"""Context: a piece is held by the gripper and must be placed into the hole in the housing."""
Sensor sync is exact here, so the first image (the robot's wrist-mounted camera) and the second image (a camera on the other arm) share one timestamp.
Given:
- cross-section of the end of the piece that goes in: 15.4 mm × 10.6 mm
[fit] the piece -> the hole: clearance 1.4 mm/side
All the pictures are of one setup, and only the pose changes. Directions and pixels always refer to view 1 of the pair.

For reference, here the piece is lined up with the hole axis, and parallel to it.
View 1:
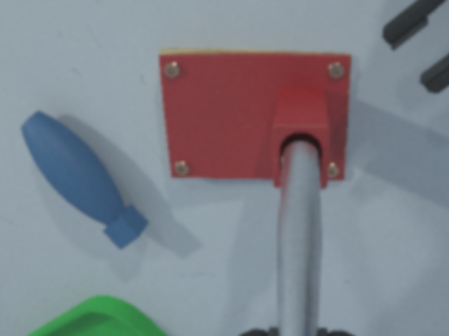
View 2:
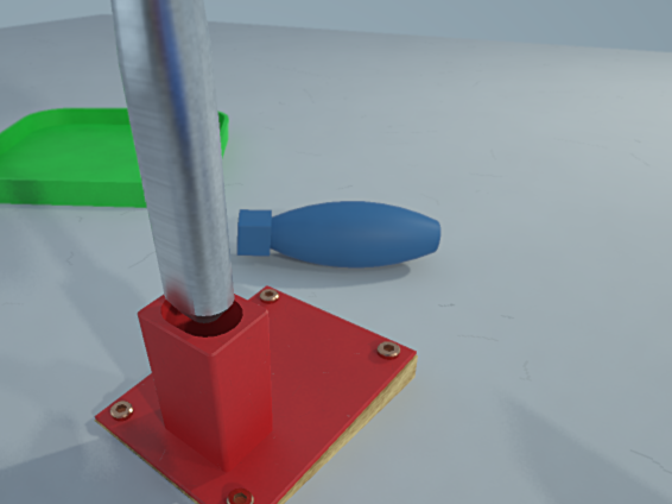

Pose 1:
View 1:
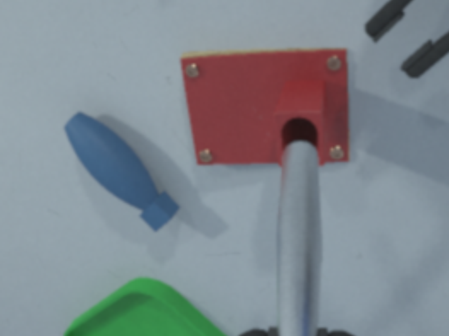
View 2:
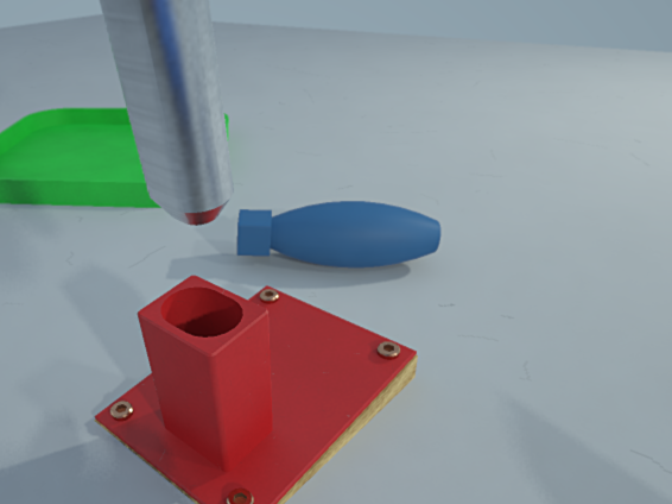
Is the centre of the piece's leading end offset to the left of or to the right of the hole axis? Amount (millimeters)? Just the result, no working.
right, 1 mm
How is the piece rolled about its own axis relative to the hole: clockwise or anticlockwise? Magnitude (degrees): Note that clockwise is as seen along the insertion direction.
clockwise, 3°
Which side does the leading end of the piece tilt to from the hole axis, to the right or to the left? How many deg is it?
left, 4°
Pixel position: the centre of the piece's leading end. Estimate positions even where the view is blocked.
[300, 158]
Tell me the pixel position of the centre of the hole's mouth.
[299, 140]
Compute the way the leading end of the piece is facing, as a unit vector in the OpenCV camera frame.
[0.00, -0.48, 0.88]

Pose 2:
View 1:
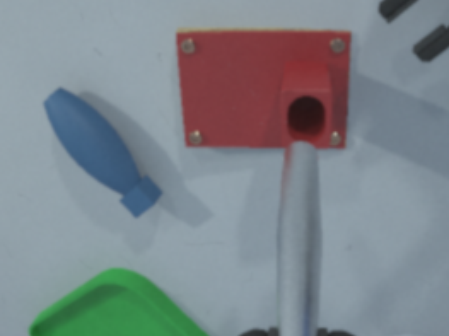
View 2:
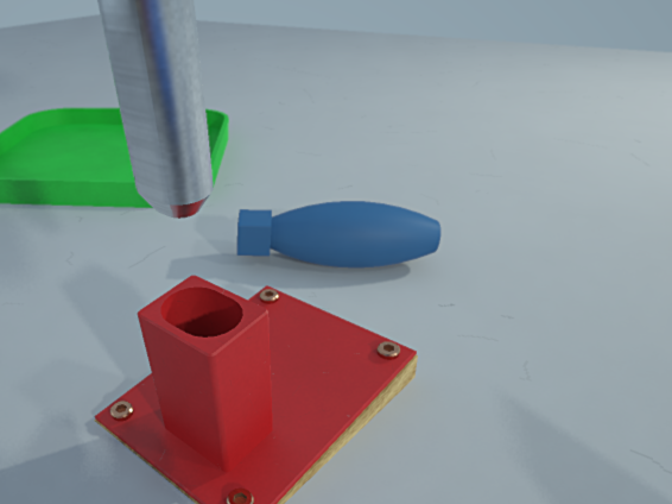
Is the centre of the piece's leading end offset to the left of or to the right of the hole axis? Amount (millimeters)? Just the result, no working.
left, 2 mm
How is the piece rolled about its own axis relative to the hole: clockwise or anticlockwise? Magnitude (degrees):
0°
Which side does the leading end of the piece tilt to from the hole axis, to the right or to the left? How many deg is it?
0°
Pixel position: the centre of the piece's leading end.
[300, 158]
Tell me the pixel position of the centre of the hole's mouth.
[306, 120]
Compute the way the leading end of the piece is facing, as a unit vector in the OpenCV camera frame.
[0.00, -0.48, 0.88]

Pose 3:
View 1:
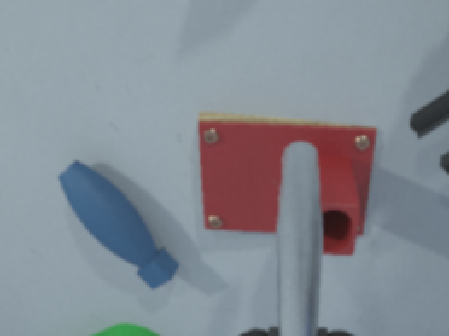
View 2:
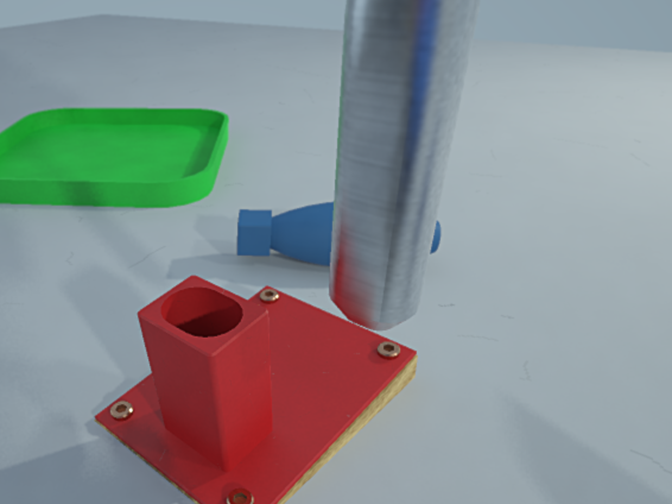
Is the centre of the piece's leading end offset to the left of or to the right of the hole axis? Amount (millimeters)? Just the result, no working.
left, 10 mm
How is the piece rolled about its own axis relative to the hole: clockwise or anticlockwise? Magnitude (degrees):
anticlockwise, 2°
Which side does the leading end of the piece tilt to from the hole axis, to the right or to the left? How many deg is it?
0°
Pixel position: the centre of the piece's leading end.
[300, 158]
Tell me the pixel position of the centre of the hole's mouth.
[332, 231]
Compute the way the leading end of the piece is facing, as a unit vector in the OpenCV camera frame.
[0.00, -0.48, 0.88]
